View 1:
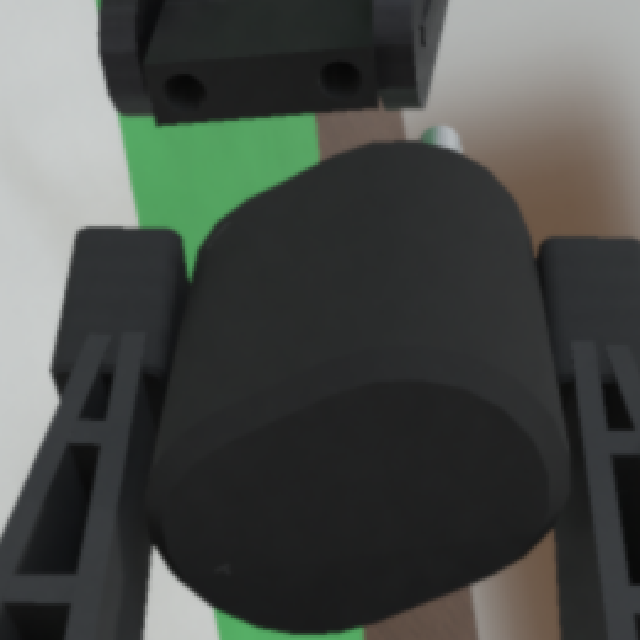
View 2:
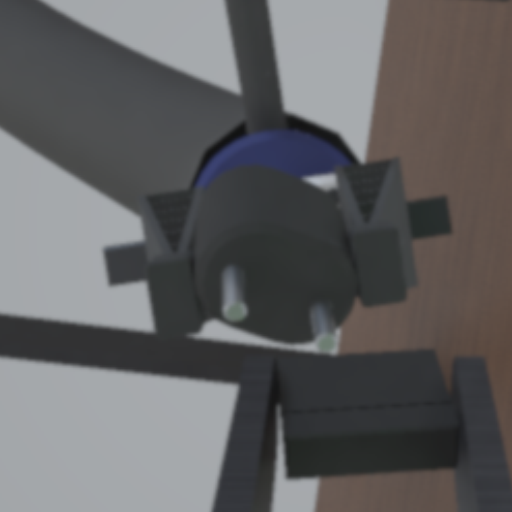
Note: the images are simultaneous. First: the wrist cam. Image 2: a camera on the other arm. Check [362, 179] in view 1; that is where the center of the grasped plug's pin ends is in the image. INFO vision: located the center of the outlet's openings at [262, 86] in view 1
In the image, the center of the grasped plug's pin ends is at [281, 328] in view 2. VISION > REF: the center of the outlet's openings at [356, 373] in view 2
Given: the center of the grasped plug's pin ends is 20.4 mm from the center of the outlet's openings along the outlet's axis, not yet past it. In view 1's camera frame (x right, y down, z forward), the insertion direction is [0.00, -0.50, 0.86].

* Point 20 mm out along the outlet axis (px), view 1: [247, 173]
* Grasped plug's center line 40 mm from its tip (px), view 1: [356, 433]
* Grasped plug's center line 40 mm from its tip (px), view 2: [272, 237]
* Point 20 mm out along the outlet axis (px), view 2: [345, 318]
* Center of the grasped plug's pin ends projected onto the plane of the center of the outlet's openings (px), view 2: [287, 386]
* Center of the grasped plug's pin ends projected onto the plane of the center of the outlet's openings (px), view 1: [364, 90]
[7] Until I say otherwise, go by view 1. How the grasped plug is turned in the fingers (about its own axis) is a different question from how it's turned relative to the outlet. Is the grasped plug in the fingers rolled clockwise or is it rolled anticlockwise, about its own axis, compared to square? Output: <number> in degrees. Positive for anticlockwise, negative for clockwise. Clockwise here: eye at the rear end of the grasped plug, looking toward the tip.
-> 31.8
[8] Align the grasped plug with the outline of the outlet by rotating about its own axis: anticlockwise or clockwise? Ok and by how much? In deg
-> Clockwise, 25.2 deg
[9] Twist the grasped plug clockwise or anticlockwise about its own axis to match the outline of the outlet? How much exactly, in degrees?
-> Clockwise, 25.2 deg
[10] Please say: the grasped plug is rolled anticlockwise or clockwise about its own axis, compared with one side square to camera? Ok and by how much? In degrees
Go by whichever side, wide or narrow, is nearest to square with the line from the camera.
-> Anticlockwise, 31.8 deg
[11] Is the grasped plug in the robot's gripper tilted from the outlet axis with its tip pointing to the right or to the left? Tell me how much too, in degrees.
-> Right, 0.1 deg
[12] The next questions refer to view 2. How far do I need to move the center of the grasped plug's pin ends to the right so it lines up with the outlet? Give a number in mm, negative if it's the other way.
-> 12.4
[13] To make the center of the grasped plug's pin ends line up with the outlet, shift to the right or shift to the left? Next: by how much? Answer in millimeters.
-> Right, 12.4 mm
